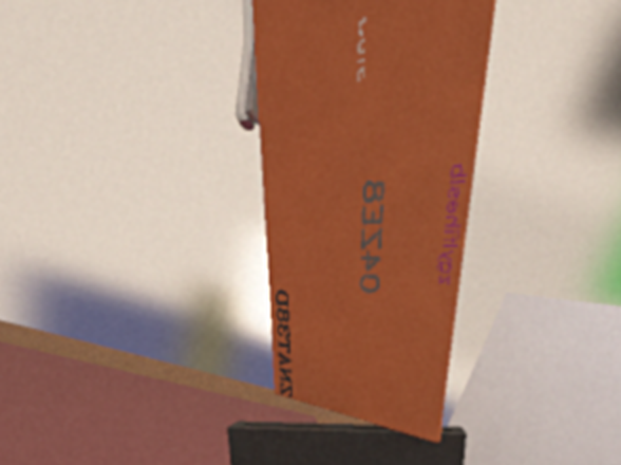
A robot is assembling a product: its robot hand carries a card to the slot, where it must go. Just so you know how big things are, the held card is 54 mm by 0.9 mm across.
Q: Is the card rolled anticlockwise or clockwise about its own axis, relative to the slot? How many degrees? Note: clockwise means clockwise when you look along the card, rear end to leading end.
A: 33° clockwise
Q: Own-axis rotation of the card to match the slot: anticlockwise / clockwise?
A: Anticlockwise
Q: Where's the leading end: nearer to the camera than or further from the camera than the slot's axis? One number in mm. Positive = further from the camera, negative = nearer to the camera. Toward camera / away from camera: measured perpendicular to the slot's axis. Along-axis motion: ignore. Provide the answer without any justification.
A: 0.0
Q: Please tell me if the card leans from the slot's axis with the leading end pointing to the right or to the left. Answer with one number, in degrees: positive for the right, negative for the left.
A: -1
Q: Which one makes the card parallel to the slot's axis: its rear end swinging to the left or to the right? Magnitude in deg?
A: 1° left
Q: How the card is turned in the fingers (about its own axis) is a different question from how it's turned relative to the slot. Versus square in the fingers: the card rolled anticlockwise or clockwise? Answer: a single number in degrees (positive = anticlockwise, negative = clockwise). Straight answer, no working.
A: -1
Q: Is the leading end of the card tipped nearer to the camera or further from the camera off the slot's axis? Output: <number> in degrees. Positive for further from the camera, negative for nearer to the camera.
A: 7
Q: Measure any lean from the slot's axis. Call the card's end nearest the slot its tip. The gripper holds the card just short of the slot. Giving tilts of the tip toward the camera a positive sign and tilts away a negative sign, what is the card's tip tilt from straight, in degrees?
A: -7°
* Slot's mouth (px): (345, 427)
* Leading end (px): (345, 414)
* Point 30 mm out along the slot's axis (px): (345, 306)
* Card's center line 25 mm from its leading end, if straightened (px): (345, 313)
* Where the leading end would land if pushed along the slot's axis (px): (345, 427)
